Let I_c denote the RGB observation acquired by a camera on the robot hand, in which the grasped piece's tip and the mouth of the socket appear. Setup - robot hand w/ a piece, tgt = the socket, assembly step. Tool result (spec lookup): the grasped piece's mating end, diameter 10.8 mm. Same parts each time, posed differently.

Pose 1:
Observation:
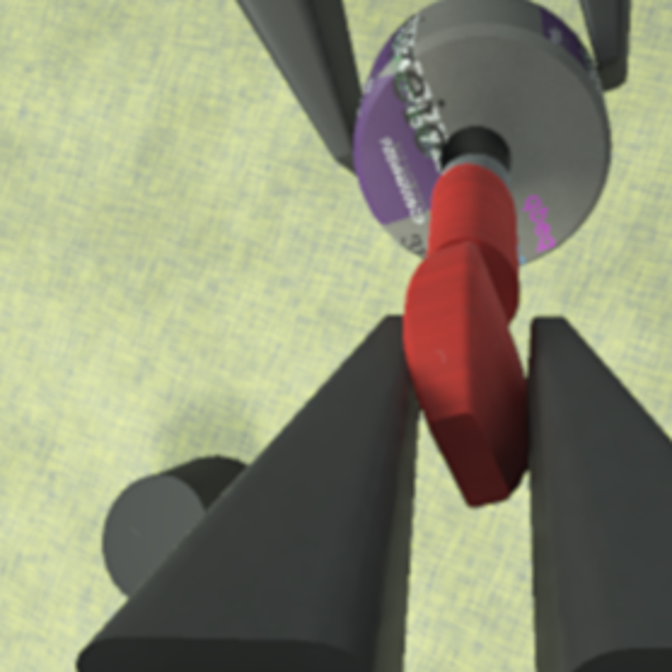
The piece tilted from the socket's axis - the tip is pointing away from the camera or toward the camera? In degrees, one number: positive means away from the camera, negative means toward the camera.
0

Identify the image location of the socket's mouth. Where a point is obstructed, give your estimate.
[475, 161]

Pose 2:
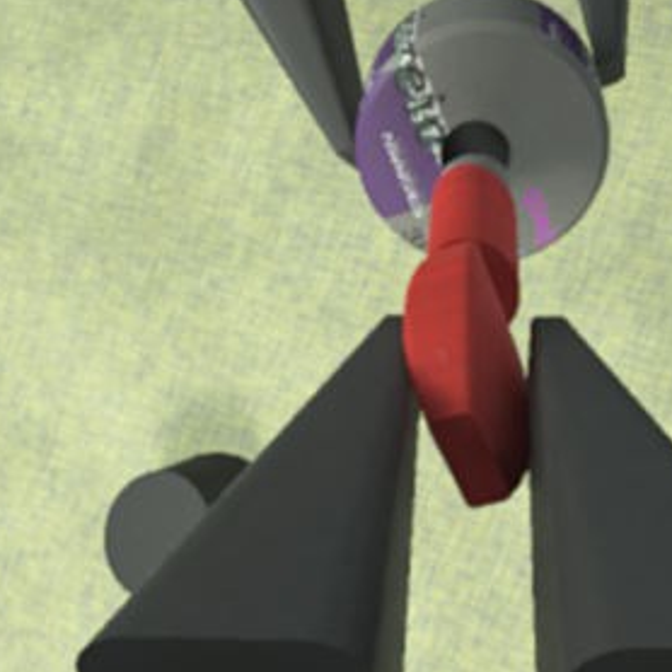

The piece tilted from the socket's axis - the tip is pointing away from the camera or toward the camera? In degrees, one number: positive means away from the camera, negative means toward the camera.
0

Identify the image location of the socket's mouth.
[475, 155]
